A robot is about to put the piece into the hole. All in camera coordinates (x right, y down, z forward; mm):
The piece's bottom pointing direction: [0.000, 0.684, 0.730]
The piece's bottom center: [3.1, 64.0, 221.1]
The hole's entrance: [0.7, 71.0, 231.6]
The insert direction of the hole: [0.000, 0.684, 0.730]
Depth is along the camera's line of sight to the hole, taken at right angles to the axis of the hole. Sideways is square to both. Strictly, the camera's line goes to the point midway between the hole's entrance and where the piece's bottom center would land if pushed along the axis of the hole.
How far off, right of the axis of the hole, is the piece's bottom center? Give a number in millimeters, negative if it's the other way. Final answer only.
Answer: 2
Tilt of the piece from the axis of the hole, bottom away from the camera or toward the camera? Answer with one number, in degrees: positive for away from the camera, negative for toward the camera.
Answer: 0
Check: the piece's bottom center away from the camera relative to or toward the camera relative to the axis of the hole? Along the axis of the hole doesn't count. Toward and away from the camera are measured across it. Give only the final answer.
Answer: Toward
